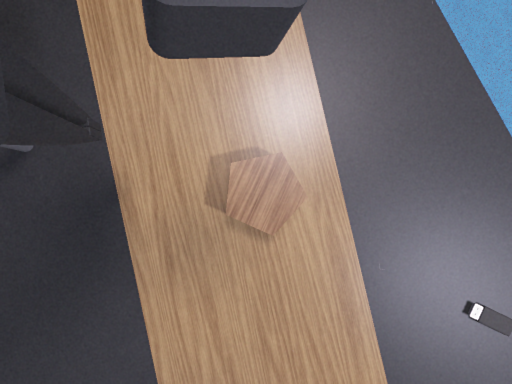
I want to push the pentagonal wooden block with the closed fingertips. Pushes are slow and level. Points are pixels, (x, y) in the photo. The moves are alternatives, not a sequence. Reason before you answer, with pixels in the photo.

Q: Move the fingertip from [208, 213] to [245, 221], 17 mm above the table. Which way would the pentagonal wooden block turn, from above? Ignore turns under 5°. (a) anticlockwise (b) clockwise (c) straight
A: Center of mass: [263, 192]
Looking along the push, its line passes 32 mm right of the center of mass.
Pushing on the right turns it counterclockwise.
Answer: a

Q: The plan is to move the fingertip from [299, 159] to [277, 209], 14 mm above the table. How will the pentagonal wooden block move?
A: Center of mass: [263, 192]
Looking along the push, its line passes 20 mm left of the center of mass.
Pushing on the left turns it clockwise.
Answer: It slides, and turns clockwise by about 35° (seen from above).

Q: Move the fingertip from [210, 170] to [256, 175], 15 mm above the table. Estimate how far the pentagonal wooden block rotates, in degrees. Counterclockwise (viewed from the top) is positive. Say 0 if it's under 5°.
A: Center of mass: [263, 192]
Looking along the push, its line passes 17 mm left of the center of mass.
Pushing on the left turns it clockwise.
Answer: -17

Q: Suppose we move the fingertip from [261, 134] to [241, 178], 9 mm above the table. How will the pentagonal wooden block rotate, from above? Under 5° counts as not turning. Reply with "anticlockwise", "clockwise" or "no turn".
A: Center of mass: [263, 192]
Looking along the push, its line passes 27 mm right of the center of mass.
Pushing on the right turns it counterclockwise.
Answer: anticlockwise

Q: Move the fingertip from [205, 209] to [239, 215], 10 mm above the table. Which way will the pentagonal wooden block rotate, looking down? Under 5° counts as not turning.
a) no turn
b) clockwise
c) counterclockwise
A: Center of mass: [263, 192]
Looking along the push, its line passes 27 mm right of the center of mass.
Pushing on the right turns it counterclockwise.
Answer: c

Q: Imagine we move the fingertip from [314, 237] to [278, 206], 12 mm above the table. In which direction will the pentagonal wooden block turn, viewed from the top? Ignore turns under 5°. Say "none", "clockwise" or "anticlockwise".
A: Center of mass: [263, 192]
The line of the push goes through the center of mass.
That leaves almost no lever to turn it.
Answer: none

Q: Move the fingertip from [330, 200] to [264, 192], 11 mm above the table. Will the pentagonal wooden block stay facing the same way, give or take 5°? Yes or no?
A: Center of mass: [263, 192]
The line of the push goes through the center of mass.
That leaves almost no lever to turn it.
Answer: Yes

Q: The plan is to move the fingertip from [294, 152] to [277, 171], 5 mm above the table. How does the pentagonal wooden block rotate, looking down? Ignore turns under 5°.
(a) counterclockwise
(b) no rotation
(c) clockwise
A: Center of mass: [263, 192]
Looking along the push, its line passes 4 mm right of the center of mass.
That leaves almost no lever to turn it.
Answer: b
